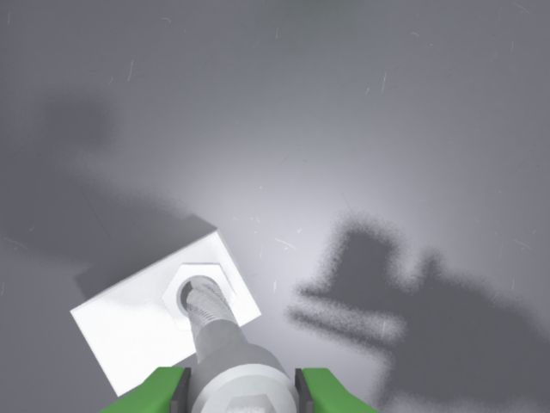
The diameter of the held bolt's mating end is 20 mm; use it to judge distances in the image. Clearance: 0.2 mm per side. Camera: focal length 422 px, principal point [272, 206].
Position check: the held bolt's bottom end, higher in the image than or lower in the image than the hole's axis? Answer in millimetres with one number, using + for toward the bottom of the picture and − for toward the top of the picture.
0.9
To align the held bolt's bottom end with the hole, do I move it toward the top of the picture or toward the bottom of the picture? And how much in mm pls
0.9 mm up
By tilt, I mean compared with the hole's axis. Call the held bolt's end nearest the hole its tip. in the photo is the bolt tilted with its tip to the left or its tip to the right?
left
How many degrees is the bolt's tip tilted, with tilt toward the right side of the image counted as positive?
-9°
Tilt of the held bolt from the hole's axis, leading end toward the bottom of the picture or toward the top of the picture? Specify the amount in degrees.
6° up
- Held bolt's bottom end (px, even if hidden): [205, 301]
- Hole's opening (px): [199, 297]
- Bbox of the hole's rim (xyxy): [179, 278, 218, 316]
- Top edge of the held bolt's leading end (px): [205, 284]
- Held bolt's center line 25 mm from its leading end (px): [210, 317]
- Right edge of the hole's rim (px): [218, 297]
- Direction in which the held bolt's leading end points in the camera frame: [-0.26, -0.08, 0.96]
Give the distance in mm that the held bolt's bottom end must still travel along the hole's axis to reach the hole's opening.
Hard to tell when looking along the axis: probably 0 to 10 mm. A look from the side would help.
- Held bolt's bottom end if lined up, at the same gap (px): [198, 300]
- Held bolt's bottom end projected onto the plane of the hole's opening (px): [205, 299]
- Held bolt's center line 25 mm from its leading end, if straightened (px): [202, 312]
